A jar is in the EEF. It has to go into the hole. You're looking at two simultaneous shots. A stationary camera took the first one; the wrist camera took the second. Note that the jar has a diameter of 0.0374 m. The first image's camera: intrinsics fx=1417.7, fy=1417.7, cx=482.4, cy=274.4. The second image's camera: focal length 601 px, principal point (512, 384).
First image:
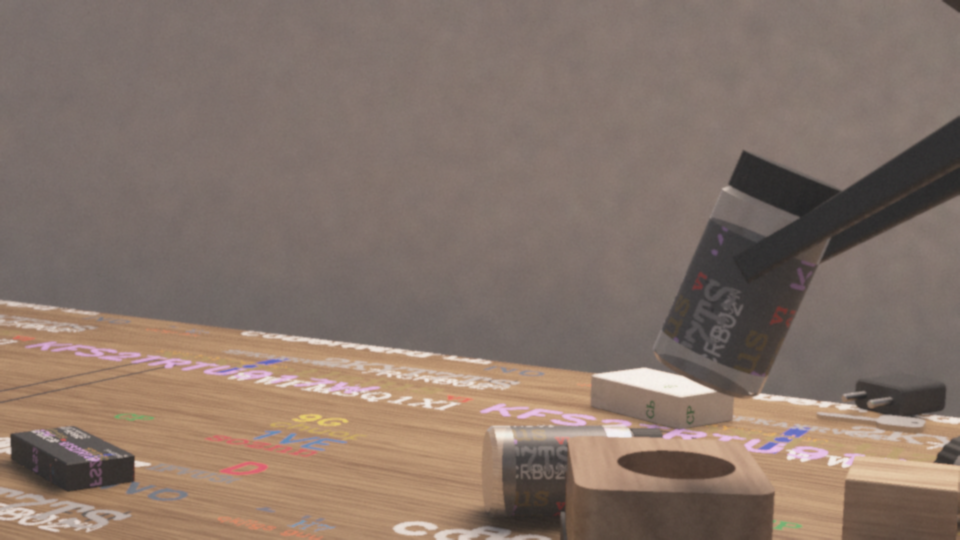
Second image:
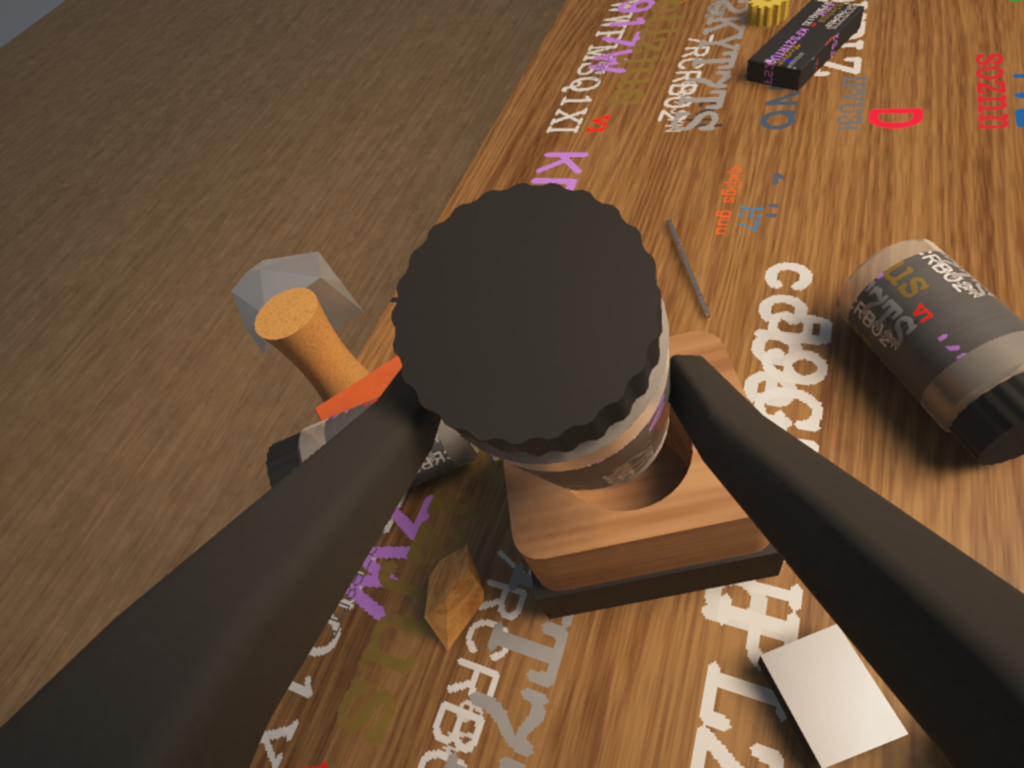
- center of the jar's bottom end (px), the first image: (703, 376)
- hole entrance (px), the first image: (676, 464)
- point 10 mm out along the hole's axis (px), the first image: (677, 434)
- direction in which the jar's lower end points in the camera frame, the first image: [-0.37, 0.91, 0.18]
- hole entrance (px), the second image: (621, 446)
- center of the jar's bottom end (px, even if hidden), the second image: (589, 414)
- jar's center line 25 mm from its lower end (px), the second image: (573, 390)
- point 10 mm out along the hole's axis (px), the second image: (618, 429)
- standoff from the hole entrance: 31.3 mm
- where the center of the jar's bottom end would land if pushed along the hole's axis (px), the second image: (604, 472)
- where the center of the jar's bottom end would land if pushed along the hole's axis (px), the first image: (699, 469)
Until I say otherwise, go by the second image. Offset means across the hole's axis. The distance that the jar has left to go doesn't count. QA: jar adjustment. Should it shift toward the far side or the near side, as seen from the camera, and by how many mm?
Far side, 7.0 mm
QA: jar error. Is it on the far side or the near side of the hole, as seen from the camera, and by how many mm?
Near side, 7.0 mm
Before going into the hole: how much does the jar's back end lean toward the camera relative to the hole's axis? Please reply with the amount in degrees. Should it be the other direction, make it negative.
20
